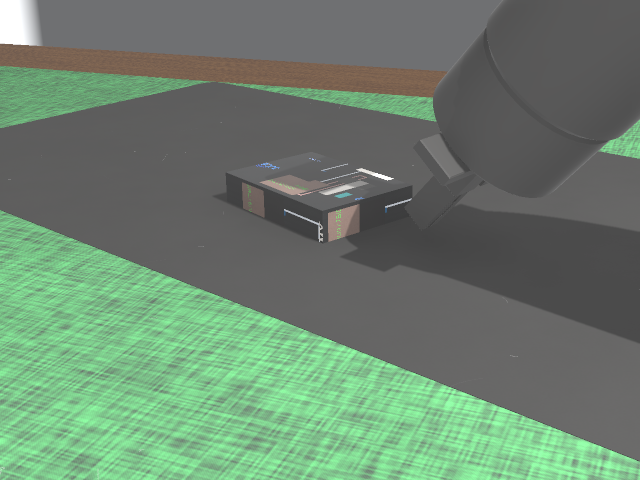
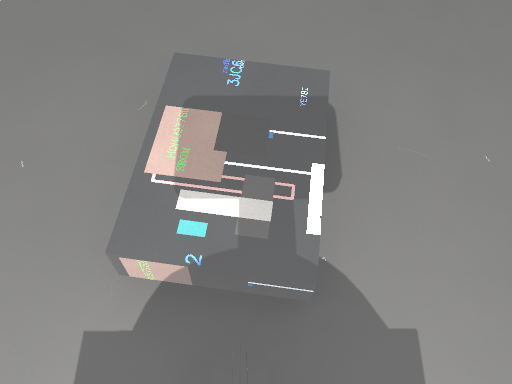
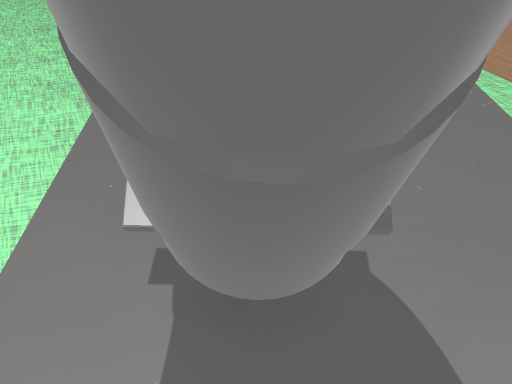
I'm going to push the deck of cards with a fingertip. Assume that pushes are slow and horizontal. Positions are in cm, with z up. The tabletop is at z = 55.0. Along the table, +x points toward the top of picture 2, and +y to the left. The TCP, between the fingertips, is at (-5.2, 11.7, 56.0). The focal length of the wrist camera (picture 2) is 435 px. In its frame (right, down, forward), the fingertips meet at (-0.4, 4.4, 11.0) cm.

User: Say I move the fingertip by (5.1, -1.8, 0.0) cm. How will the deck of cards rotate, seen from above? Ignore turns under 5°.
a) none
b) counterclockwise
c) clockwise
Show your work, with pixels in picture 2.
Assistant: The push goes from (239, 366) to (299, 194).
In picture 2, it goes mostly up.
The center of mass is at (234, 163).
The push's line passes right of the center of mass.
Pushing up, right of the center of mass, turns it counterclockwise.
Answer: b

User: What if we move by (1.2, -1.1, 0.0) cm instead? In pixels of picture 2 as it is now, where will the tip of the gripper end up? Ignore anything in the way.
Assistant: (281, 318)

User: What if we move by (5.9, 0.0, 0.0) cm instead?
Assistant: (243, 172)

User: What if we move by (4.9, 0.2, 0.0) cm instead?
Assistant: (237, 199)

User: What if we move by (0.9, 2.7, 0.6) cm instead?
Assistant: (131, 322)
